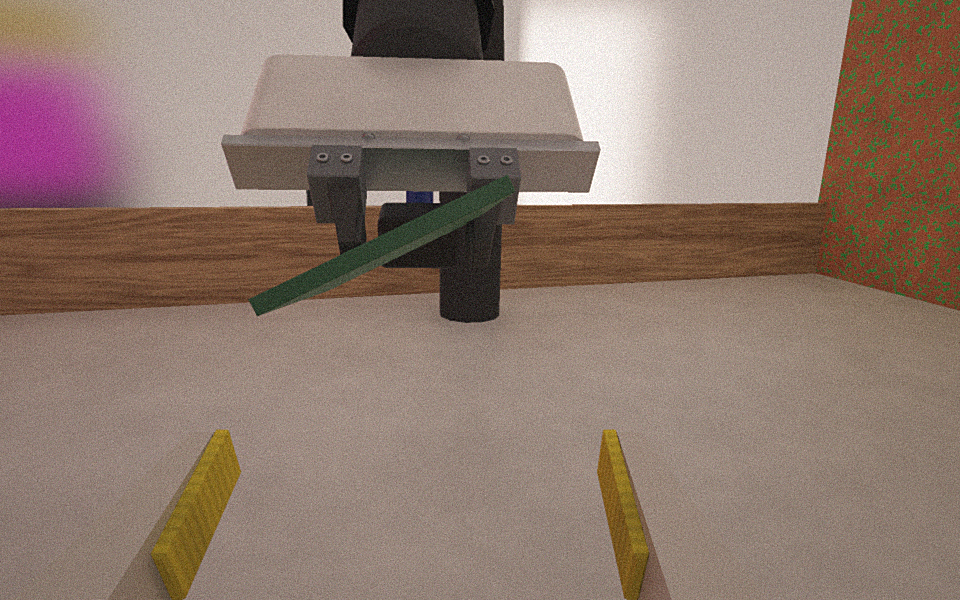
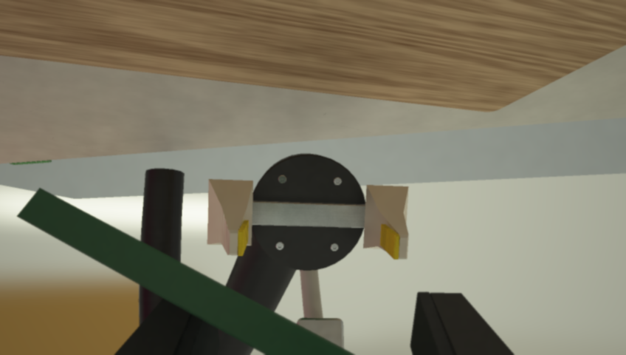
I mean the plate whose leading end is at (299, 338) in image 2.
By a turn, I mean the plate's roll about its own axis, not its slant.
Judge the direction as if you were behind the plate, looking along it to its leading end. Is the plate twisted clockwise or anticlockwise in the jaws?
clockwise
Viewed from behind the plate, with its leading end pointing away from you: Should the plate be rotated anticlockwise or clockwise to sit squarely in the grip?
anticlockwise
